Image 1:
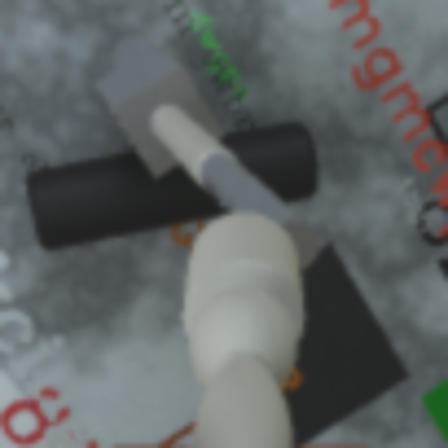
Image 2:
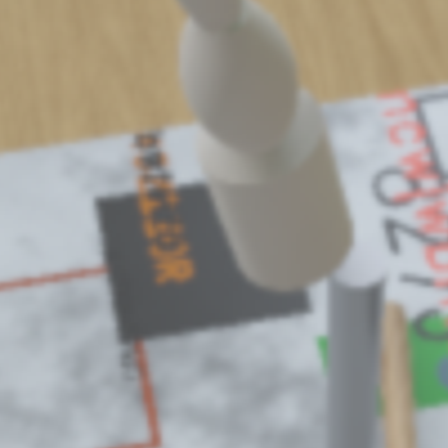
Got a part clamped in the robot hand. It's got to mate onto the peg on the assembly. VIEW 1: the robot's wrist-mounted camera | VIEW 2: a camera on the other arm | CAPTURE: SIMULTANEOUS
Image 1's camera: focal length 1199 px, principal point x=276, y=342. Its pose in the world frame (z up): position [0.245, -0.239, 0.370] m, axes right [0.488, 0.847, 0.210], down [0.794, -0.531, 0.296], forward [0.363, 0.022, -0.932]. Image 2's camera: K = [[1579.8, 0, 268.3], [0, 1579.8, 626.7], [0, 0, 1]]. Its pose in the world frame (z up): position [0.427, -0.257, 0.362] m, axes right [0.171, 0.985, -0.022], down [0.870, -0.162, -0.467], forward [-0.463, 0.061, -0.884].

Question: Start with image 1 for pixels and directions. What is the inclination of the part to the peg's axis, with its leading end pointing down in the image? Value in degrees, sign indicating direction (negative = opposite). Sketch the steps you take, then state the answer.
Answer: Leading end at x=244, y=264
50 mm back along its center line: x=242, y=430
If it were straight, that would be at x=336, y=381
The difference has a component of 46.2 px down in the image
At about 9.3 px/mm, that's 46.2 / 9.3 = 5.0 mm
Its back end leans asin(5.0 / 50) = 6° that way, so its leading end points up in the image
Answer: -6
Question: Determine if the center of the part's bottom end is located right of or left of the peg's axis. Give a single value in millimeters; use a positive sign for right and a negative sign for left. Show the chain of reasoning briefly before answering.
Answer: Leading end at x=244, y=264, peg at x=293, y=246
Gap along the axis ≈ 2.6 mm
Pushed straight on, it lands at x=240, y=259
Its miss has a component of 53.2 px left
Scale that way ≈ 6.92 px/mm
Offset = 53.2 / 6.92 = 7.7 mm
Answer: -7.7
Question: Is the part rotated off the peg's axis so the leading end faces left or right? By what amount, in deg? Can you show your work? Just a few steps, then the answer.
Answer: Leading end at x=244, y=264
50 mm back along its center line: x=242, y=430
If it were straight, that would be at x=336, y=381
The difference has a component of 91.0 px left
At about 9.72 px/mm, that's 91.0 / 9.72 = 9.4 mm
Its back end leans asin(9.4 / 50) = 11° that way, so its leading end points right
Answer: Right, 11 deg
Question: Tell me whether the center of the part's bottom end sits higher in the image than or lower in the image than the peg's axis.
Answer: Lower
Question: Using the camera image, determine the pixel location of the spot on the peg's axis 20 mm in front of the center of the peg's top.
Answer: x=329, y=281
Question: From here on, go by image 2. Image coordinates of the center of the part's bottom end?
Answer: x=295, y=242
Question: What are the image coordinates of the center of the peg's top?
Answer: x=357, y=263
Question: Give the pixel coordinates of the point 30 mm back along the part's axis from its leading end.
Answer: x=235, y=64
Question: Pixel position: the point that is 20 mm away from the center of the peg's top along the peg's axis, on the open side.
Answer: x=362, y=146
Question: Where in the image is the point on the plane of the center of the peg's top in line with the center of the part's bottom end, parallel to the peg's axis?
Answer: x=295, y=256
